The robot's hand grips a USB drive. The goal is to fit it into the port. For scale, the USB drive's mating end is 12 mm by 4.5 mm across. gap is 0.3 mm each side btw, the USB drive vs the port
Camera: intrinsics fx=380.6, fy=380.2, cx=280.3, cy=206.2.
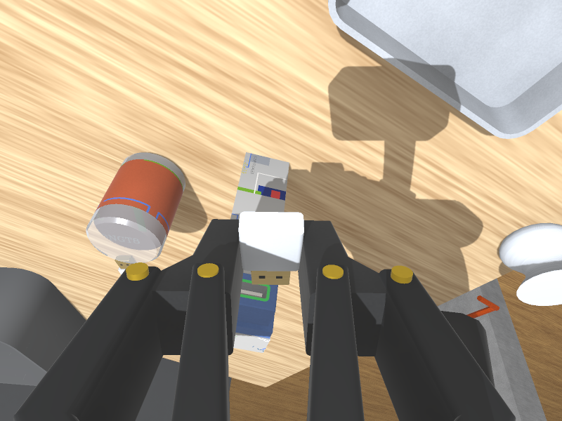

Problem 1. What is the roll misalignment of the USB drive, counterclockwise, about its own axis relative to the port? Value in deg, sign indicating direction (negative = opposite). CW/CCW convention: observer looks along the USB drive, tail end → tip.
6
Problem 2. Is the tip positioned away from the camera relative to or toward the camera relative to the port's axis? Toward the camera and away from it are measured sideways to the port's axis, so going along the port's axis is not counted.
Toward
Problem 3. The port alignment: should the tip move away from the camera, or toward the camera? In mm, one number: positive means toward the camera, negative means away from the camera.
-2.7
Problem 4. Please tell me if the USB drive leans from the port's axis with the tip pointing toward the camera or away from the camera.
Away
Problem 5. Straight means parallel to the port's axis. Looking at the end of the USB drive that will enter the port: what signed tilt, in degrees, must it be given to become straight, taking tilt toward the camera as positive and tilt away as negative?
9°
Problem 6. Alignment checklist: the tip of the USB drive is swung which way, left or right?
right
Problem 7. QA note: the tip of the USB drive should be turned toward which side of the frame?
Left
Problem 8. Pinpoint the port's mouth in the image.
(249, 289)
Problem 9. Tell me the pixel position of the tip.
(270, 278)
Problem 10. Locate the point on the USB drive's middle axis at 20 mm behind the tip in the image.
(271, 247)
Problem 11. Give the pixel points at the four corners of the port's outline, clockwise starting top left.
(233, 279), (267, 286), (266, 299), (231, 292)
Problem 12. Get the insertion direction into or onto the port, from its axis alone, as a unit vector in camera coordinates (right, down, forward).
[-0.23, 0.65, 0.73]
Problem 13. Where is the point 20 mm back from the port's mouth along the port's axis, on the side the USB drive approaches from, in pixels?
(260, 258)
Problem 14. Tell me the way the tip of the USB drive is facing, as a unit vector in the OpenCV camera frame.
[-0.03, 0.59, 0.81]
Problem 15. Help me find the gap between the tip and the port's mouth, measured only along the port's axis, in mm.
15.6
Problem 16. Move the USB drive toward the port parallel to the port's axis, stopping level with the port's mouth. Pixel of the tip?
(261, 301)
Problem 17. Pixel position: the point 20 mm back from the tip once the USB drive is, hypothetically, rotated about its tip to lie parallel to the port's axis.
(285, 243)
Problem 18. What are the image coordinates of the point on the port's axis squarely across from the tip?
(258, 266)
